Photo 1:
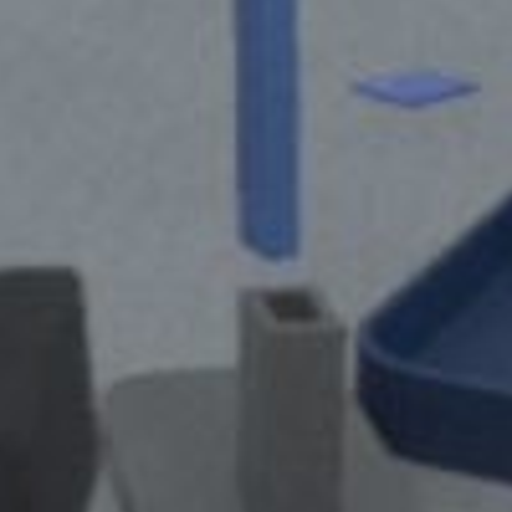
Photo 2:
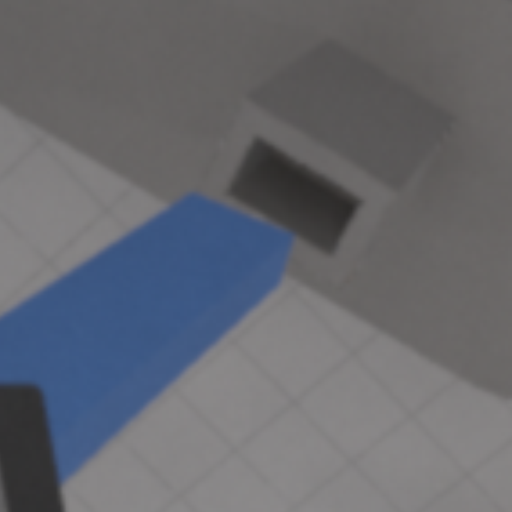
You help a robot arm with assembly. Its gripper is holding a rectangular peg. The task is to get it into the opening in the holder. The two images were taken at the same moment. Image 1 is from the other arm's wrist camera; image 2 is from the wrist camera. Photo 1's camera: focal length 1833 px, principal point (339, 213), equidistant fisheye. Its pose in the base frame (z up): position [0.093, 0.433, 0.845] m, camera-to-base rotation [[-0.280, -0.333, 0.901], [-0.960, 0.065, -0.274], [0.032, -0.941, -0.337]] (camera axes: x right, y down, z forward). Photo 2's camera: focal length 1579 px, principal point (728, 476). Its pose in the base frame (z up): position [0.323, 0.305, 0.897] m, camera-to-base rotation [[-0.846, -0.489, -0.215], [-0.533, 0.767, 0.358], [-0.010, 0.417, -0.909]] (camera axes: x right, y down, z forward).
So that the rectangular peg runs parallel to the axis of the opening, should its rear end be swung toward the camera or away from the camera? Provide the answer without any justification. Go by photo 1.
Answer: Toward
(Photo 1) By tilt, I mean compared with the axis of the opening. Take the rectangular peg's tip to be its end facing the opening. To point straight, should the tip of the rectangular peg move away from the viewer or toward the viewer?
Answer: away
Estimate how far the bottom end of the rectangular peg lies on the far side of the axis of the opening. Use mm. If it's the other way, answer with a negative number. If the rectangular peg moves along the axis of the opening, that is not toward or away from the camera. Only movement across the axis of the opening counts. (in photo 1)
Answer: 1
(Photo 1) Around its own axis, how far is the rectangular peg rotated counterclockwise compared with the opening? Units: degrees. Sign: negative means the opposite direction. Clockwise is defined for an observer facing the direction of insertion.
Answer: 10
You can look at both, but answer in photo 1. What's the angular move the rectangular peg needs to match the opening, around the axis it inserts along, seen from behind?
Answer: 10 degrees clockwise
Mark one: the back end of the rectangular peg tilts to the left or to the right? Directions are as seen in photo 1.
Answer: left
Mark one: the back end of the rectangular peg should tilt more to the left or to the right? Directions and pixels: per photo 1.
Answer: right
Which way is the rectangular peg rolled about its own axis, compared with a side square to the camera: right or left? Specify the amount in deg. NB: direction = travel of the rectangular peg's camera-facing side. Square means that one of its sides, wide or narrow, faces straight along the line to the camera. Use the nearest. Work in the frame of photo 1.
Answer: Can't tell exactly from this view: somewhere between 7° right and 41° right. A closer look or another angle would help.
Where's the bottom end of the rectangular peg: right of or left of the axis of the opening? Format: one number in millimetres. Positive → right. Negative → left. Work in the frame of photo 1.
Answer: -4
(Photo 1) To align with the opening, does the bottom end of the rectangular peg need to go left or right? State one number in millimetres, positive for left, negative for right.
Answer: -4
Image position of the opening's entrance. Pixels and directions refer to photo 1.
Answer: (291, 306)
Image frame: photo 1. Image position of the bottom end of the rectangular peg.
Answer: (268, 250)
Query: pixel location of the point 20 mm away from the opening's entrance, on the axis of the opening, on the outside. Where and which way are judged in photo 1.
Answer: (295, 180)
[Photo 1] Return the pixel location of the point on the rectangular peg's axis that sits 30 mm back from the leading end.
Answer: (265, 55)
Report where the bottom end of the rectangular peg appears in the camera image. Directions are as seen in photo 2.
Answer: (238, 237)
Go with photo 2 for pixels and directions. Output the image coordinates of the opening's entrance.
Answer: (293, 197)
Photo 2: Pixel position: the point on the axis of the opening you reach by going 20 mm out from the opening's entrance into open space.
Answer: (236, 254)
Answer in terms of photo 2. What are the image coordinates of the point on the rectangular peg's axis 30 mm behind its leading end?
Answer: (108, 337)
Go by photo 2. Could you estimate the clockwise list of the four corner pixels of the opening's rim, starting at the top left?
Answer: (255, 136), (361, 201), (329, 256), (225, 194)
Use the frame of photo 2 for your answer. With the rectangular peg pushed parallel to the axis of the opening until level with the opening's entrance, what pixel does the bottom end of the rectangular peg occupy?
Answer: (262, 214)
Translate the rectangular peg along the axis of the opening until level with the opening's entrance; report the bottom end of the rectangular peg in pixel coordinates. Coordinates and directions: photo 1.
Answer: (267, 302)
